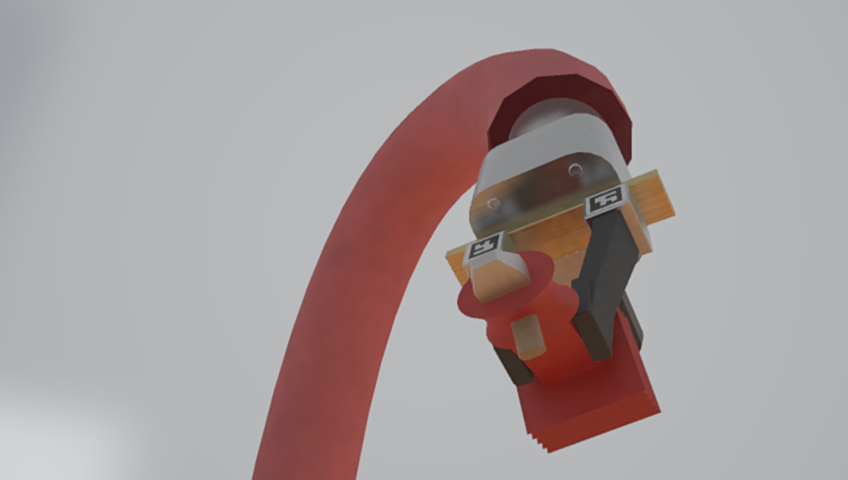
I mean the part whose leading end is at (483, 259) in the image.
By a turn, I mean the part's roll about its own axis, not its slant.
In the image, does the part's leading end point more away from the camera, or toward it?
Toward

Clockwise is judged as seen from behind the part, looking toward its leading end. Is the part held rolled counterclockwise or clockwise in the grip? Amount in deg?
Clockwise, 5°

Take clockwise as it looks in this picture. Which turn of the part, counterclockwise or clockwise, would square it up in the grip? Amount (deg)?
Clockwise, 5°

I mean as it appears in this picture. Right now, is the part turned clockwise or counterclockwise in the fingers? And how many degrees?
Counterclockwise, 5°
